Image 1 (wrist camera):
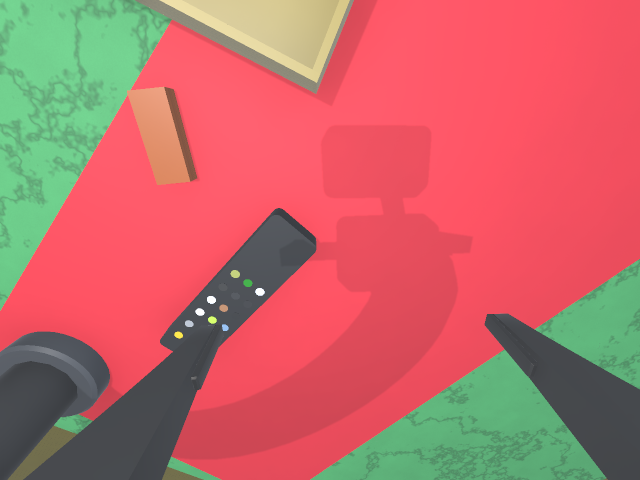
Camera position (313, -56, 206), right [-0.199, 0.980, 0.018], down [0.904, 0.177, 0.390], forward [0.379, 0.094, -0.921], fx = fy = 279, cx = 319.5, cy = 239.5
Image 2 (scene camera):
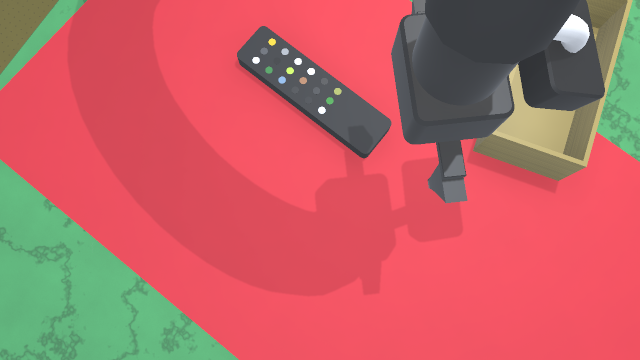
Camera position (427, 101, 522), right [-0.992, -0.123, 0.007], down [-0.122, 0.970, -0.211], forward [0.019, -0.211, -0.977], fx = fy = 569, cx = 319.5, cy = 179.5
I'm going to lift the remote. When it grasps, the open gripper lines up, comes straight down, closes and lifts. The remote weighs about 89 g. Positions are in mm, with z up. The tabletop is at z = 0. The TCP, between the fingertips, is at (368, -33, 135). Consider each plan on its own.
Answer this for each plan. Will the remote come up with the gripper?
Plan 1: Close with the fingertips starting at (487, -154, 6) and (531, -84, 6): Yes
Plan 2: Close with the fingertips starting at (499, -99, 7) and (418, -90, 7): No
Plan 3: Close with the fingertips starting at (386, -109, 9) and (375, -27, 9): No
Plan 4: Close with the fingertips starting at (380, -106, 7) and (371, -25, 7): No
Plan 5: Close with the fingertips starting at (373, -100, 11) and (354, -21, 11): No
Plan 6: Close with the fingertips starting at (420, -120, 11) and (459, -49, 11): Yes
